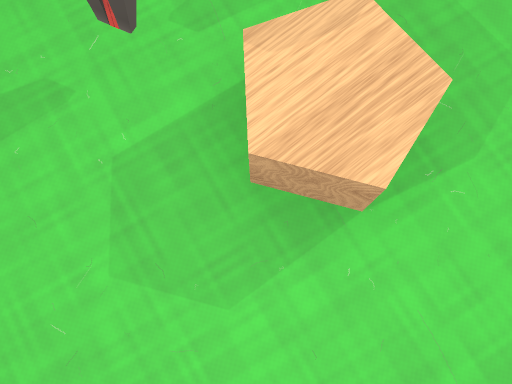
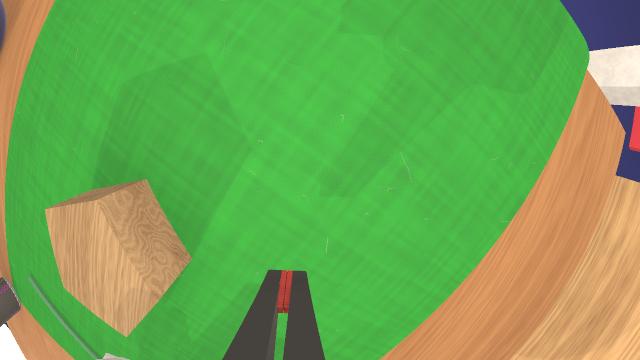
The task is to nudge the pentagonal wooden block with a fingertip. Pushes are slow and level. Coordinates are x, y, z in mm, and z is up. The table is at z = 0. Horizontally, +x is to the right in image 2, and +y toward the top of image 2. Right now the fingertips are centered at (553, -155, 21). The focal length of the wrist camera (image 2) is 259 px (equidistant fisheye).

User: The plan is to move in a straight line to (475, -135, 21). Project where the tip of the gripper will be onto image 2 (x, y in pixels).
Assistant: (130, 224)

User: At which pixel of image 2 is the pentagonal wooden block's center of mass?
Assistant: (113, 254)

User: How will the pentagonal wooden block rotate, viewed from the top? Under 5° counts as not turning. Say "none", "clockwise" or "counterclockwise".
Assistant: counterclockwise
